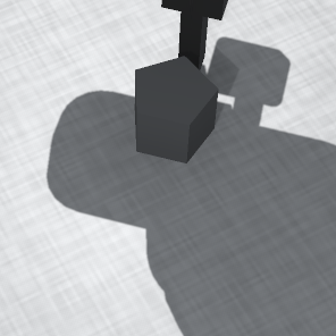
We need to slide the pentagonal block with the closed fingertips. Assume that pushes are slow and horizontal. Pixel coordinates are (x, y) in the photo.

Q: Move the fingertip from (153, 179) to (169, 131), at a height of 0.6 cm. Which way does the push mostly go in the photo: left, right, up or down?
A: up

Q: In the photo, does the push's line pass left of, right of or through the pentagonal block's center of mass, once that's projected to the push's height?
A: Through it

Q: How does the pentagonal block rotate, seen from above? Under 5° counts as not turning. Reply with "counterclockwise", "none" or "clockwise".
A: none
